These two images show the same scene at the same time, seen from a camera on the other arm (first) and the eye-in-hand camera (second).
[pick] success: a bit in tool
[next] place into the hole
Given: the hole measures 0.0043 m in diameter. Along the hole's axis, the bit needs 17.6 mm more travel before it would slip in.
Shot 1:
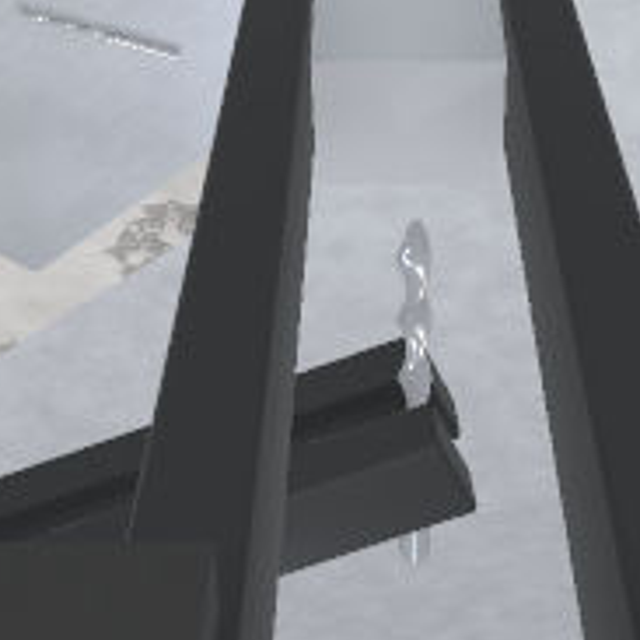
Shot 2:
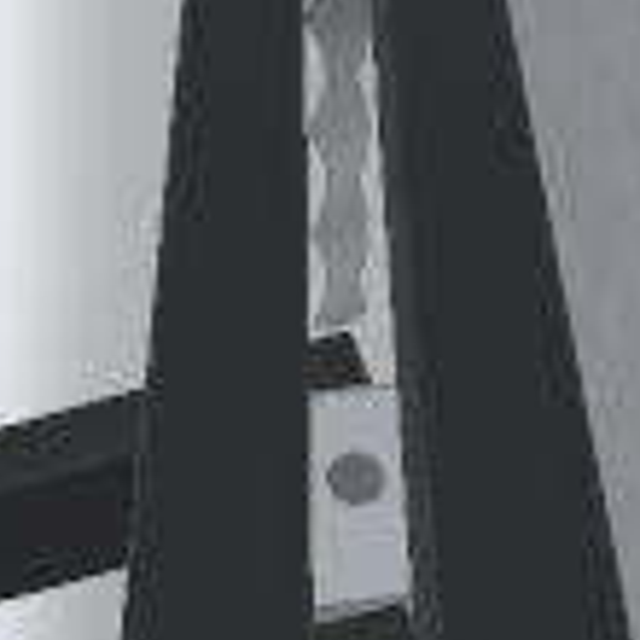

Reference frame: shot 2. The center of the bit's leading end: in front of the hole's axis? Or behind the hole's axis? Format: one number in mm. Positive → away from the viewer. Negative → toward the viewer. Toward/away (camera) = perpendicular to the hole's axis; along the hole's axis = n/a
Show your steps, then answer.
Shot 2: leading end at (340,315), hole at (356,478)
Shot 1: leading end at (414,232), hole at (404,101)
Let g be the gap along the axis, d the offset away from shot 2's camera, and s the offset to the right in shot 2
s ≈ -1.1 mm
In shot 2 it looks 10.2 mm out along the axis: 0.55 g + 0.84 d = 10.2
In shot 1 it looks 13.6 mm out along the axis: 0.74 g - 0.12 d - 0.66 s = 13.6
Solving: g = 17.5 mm, d = 0.7 mm
Final answer: 0.7
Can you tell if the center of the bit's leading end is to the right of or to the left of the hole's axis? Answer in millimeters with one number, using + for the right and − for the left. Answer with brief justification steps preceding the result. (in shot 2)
Leading end at (340,315), hole at (356,478)
Gap along the axis ≈ 17.6 mm
Pushed straight in, it lands at (341,468)
Its miss has a component of 15.2 px to the left
Scale that way ≈ 14.18 px/mm
Offset = 15.2 / 14.18 = 1.1 mm
Final answer: -1.1
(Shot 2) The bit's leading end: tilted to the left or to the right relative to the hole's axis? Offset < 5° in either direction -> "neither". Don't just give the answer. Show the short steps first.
Leading end at (340,315)
20 mm back along its center line: (339,110)
If it were straight, that would be at (339,110)
The difference has a component of 0.0 px to the left
At about 16.52 px/mm, that's 0.0 / 16.52 = 0.0 mm
Its rear end leans asin(0.0 / 20) = 0° that way
Final answer: neither
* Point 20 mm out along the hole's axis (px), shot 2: (356,301)
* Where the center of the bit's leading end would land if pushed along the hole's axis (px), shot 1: (413,107)
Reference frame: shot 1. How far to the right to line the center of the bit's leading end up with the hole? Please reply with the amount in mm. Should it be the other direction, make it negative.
-0.9
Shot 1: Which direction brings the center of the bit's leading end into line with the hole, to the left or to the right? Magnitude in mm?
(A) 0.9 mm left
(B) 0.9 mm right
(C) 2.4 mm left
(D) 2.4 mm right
A
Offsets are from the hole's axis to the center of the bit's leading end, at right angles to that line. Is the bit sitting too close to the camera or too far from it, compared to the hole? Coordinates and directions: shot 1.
Too close
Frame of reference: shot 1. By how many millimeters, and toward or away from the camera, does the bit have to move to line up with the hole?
0.9 mm away from the camera.
